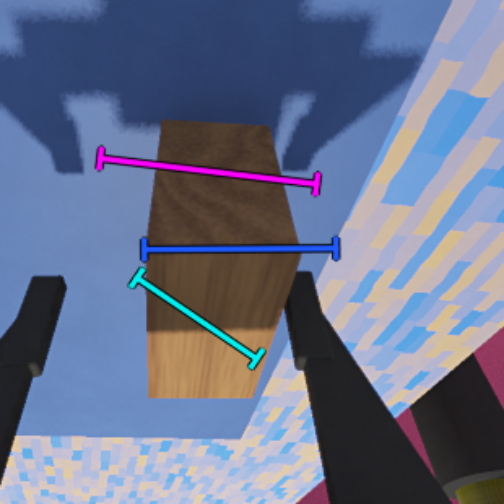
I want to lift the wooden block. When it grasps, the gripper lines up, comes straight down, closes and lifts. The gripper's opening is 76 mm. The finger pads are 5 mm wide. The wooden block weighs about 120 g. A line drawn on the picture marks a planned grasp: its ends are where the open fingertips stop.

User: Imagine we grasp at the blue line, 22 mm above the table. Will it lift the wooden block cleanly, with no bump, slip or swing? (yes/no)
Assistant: yes
